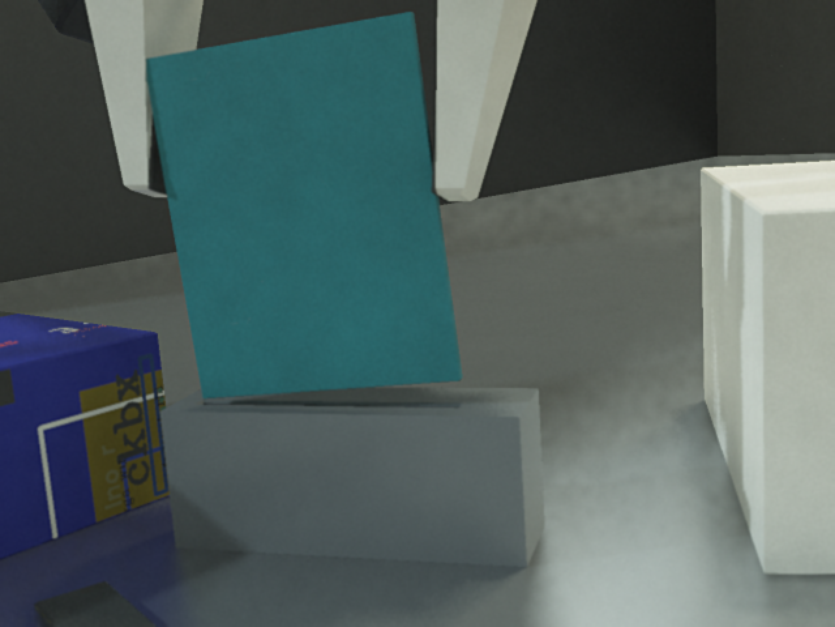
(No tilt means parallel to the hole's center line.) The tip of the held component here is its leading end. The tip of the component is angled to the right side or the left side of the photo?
It is angled to the right side.
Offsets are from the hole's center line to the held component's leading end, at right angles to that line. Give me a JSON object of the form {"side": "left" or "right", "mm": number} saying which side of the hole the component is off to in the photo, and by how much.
{"side": "right", "mm": 1}
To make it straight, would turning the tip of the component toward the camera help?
No
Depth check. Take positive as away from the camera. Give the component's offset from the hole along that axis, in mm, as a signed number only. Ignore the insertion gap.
-3
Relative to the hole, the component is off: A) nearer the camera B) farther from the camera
A
